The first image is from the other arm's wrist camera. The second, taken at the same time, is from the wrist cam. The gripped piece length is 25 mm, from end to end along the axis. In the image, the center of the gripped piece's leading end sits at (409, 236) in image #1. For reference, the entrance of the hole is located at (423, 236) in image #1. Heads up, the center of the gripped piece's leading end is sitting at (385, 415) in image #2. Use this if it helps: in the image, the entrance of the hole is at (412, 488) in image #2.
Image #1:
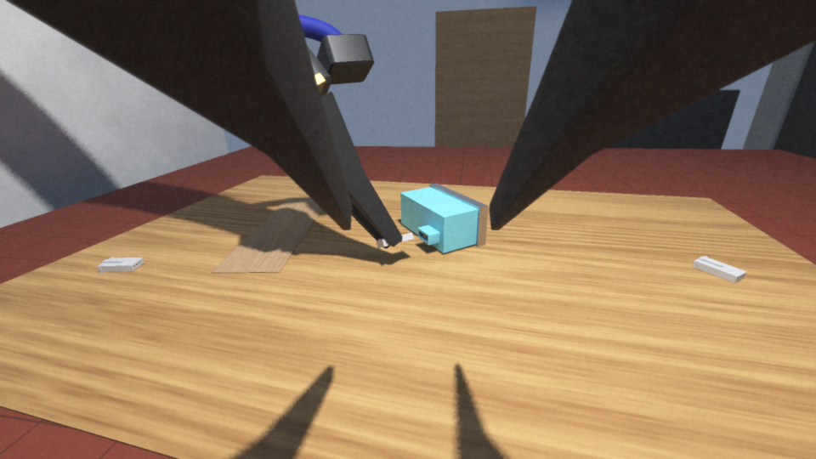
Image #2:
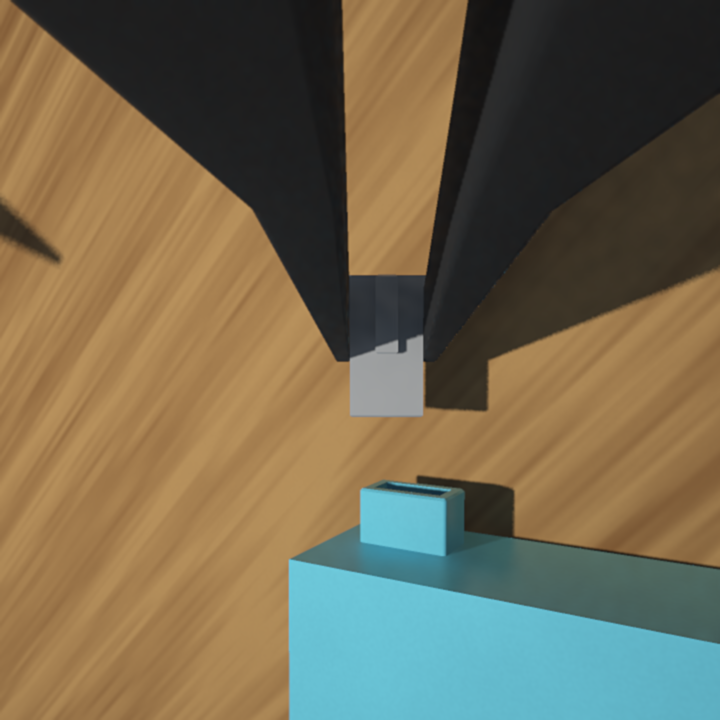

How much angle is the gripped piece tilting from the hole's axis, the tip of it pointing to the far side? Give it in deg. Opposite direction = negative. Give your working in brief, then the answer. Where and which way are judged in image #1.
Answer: Tip at (409, 236)
20 mm back along its center line: (386, 242)
If it were straight, that would be at (386, 242)
The difference has a component of 0.0 px to the far side
At about 0.49 px/mm, that's 0.0 / 0.49 = 0.0 mm
Its tail end leans asin(0.0 / 20) = 0° that way
Answer: 0
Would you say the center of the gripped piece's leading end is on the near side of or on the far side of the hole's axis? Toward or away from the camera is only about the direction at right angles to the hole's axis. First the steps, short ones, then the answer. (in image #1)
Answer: Image #1: tip at (409, 236), hole at (423, 236)
Image #2: tip at (385, 415), hole at (412, 488)
Let g be the gap along the axis, d the offset away from image #1's camera, and s the offset downward in image #1
s ≈ -2.4 mm
In image #1 it looks 10.1 mm out along the axis: 0.89 g + 0.46 d = 10.1
In image #2 it looks -4.8 mm across the axis (right is positive): 1.0 d - 0.05 s = -4.8
Solving: g = 13.9 mm, d = -4.9 mm
Answer: near side
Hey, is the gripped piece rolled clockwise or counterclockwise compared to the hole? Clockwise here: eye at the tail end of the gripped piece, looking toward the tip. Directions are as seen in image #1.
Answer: counterclockwise
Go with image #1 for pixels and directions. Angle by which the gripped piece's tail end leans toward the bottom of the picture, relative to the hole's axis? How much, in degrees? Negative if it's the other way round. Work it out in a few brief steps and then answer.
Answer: Tip at (409, 236)
20 mm back along its center line: (386, 242)
If it were straight, that would be at (386, 242)
The difference has a component of 0.0 px toward the top of the picture
At about 1.34 px/mm, that's 0.0 / 1.34 = 0.0 mm
Its tail end leans asin(0.0 / 20) = 0° that way
Answer: 0
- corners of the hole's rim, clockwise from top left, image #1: (418, 230), (427, 236), (427, 242), (419, 236)
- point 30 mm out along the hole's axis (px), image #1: (389, 245)
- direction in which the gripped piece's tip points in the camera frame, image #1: [0.88, -0.21, 0.43]
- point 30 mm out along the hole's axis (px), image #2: (412, 326)
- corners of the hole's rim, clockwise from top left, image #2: (373, 487), (386, 481), (451, 489), (439, 495)
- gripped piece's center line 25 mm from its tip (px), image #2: (386, 277)
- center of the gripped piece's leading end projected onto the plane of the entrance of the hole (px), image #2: (385, 491)
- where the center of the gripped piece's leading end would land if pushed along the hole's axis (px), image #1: (425, 232)
